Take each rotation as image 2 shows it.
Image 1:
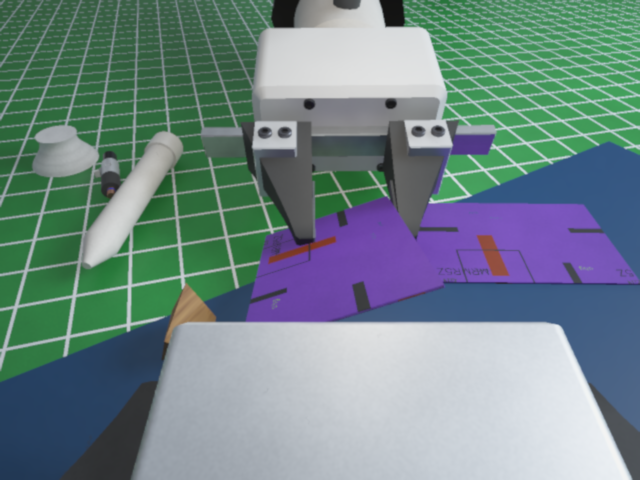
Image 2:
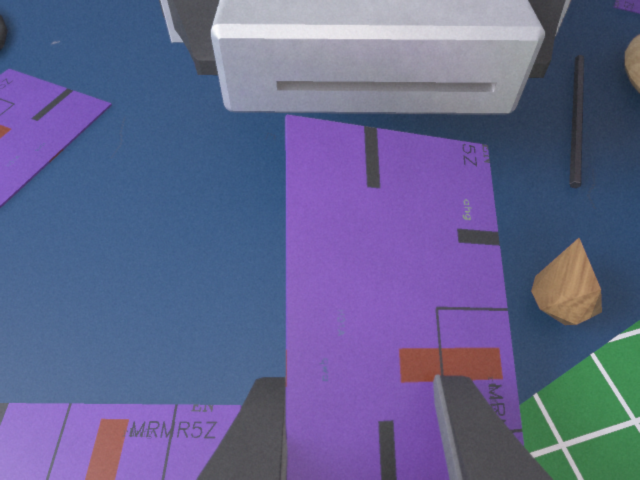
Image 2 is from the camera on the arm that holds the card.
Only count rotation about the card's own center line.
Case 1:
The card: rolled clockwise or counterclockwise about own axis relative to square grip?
Clockwise

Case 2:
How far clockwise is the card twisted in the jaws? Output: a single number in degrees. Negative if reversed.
+18
